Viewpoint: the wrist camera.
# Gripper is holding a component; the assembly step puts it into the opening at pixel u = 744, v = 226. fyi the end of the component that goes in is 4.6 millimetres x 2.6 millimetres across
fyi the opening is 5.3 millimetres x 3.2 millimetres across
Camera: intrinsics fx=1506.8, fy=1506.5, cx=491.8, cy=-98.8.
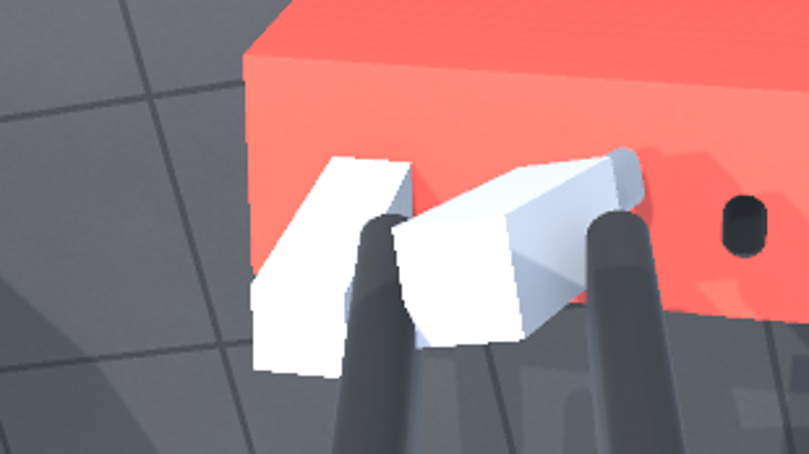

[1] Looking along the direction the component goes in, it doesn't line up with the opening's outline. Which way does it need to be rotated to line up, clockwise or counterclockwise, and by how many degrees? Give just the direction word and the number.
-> clockwise 14

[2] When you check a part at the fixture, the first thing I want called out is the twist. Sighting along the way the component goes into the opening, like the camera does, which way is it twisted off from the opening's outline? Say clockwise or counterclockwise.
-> counterclockwise

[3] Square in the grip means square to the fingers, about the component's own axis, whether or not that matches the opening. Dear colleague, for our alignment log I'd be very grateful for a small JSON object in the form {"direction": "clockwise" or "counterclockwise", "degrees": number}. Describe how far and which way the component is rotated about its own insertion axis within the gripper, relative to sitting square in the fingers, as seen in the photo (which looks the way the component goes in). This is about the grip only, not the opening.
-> {"direction": "counterclockwise", "degrees": 9}

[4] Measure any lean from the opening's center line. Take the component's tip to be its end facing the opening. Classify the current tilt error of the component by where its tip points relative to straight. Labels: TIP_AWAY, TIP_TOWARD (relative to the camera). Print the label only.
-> TIP_AWAY

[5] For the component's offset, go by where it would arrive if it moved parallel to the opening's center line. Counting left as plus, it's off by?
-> 10 mm

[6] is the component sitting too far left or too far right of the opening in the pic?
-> too far left

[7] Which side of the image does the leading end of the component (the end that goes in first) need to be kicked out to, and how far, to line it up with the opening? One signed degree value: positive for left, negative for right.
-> 12°

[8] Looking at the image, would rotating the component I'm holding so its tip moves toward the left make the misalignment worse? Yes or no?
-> No

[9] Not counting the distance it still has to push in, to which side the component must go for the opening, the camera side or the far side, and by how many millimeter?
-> To the far side, 6 mm.

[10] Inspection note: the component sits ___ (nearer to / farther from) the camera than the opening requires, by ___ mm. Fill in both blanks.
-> Nearer to, 6 mm

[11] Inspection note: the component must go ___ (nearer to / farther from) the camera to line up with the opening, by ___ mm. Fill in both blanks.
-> Farther from, 6 mm
